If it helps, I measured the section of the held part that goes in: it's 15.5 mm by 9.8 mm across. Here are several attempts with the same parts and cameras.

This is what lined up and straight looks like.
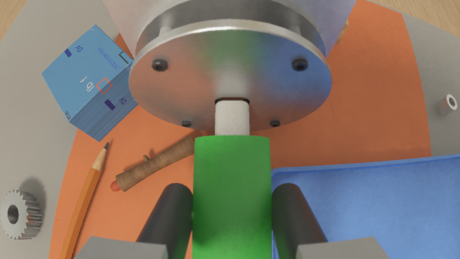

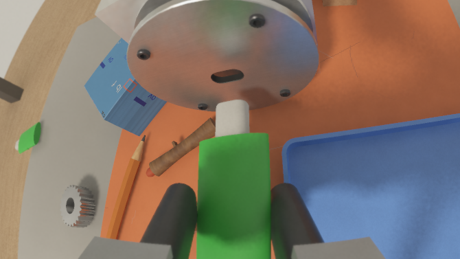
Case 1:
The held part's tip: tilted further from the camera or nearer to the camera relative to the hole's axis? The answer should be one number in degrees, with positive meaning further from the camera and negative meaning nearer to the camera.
0

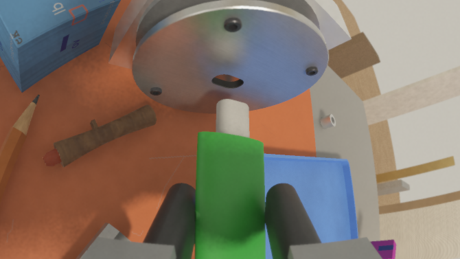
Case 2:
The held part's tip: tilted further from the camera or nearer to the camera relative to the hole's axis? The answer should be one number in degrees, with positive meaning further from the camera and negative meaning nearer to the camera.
3

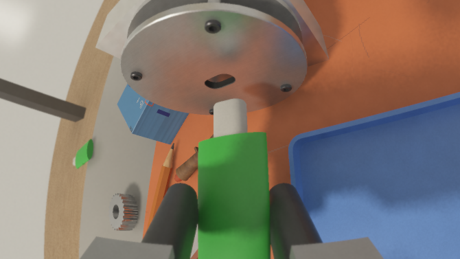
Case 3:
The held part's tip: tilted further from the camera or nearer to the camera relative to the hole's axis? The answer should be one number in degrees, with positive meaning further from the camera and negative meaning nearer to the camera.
-1

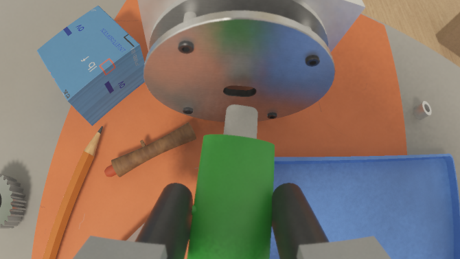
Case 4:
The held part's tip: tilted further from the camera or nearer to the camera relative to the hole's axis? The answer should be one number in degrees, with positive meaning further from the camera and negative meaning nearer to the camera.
8

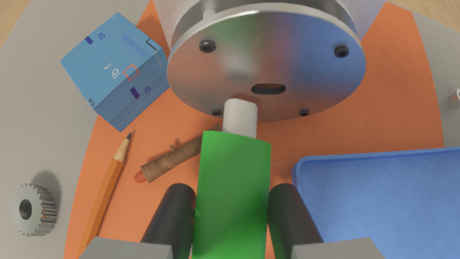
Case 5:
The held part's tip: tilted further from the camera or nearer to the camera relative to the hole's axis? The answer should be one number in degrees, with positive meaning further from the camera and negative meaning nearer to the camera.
-1

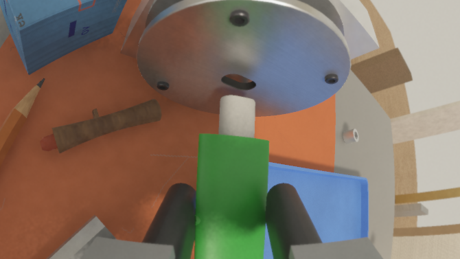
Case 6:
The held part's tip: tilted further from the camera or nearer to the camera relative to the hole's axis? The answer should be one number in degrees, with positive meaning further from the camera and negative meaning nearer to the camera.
-9

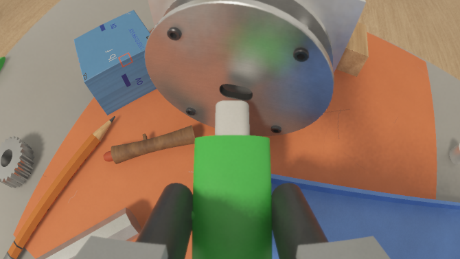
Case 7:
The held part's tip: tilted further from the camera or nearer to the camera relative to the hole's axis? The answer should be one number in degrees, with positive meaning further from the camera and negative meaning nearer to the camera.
-7
